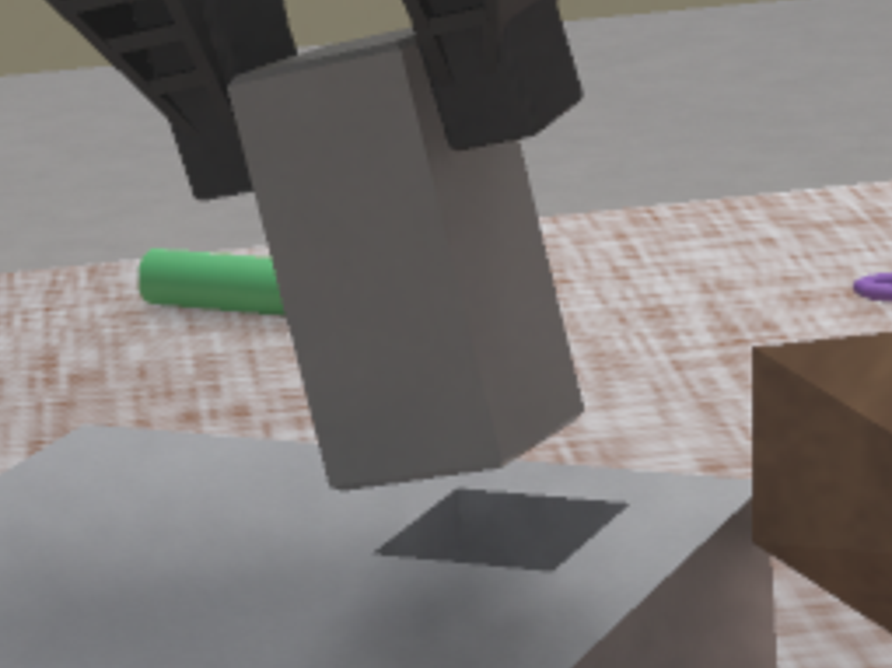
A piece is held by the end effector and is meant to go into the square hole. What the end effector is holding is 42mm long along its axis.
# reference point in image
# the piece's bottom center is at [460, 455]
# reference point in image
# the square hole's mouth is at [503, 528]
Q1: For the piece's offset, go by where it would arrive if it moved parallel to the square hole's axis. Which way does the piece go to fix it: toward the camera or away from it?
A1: Away from the camera, 5.2 mm.
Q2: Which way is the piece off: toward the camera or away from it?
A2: Toward the camera, 5.2 mm.
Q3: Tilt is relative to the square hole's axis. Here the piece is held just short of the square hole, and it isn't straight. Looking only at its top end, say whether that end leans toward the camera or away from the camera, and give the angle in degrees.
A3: Away from the camera, 9°
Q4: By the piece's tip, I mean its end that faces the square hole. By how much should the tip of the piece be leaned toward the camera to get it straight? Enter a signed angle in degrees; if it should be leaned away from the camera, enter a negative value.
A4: -9°
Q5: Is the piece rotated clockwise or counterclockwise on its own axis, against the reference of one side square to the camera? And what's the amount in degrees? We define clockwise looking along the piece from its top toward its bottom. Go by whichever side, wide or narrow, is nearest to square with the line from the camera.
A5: 29° clockwise
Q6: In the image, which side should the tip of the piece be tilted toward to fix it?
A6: Left
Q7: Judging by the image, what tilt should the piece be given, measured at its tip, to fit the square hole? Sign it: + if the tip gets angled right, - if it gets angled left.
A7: -9°
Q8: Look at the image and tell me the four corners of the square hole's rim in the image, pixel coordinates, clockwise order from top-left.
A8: [371, 554], [456, 487], [631, 503], [552, 572]
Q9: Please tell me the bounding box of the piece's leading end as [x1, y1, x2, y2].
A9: [341, 420, 576, 491]
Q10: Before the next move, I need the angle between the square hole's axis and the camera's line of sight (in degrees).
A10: 70
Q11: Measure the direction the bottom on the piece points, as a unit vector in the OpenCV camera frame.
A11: [0.24, 0.96, 0.13]
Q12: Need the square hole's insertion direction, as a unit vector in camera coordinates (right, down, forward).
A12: [0.07, 0.96, 0.28]
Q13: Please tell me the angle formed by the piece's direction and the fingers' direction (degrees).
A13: 7
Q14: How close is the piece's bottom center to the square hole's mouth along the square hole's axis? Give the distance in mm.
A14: 9.9 mm
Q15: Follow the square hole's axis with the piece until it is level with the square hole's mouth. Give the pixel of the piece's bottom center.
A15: [467, 549]
